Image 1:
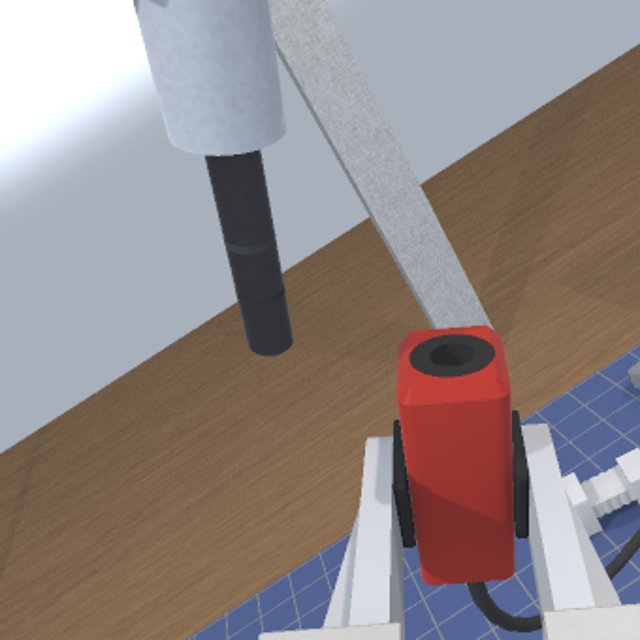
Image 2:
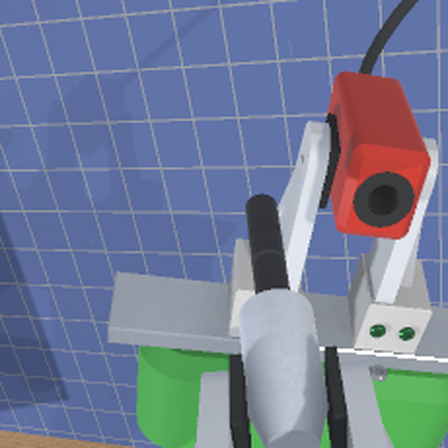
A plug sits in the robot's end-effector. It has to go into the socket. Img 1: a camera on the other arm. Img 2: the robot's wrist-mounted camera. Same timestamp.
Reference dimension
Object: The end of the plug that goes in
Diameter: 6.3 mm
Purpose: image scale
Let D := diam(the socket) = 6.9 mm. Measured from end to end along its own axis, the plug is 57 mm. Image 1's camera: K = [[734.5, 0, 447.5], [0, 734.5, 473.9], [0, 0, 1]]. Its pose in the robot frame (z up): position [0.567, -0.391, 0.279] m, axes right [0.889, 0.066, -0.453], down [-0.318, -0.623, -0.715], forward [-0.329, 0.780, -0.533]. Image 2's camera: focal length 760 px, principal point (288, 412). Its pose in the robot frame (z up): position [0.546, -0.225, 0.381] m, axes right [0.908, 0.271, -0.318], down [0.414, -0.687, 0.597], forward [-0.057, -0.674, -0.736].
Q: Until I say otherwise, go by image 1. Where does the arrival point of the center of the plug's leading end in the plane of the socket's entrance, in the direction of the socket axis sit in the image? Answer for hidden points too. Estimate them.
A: (278, 375)
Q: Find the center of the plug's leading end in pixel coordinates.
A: (271, 347)
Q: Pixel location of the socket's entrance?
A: (452, 354)
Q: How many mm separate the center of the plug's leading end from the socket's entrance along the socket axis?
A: 5 mm
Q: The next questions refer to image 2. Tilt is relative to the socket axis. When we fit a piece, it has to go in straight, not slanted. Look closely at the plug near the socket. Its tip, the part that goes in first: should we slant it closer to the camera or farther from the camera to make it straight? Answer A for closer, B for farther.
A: B
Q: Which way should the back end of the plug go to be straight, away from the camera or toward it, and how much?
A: Toward the camera, 10 degrees.
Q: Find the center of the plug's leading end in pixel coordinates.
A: (260, 204)
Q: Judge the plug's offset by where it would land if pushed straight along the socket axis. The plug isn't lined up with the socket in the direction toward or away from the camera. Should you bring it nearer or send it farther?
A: Farther
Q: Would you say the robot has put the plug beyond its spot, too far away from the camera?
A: No
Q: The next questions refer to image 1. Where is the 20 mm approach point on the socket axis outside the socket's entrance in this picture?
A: (441, 219)
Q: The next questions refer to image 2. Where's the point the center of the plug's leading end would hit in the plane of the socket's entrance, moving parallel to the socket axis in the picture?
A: (260, 192)
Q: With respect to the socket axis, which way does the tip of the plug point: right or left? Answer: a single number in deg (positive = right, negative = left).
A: -1
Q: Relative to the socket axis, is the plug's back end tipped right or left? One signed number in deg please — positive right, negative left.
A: +1
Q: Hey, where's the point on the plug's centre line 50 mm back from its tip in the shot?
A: (288, 407)
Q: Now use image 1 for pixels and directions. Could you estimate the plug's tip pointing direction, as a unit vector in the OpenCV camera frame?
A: [-0.01, 0.69, 0.73]
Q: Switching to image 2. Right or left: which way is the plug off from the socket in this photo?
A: It's off to the left.
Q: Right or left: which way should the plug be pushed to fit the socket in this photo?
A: It should be pushed to the right.
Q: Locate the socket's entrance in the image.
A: (383, 200)
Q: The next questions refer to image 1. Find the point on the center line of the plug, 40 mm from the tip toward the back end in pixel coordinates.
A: (208, 31)
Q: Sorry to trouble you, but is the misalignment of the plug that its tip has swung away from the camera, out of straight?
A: Yes
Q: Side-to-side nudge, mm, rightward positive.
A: 25 mm
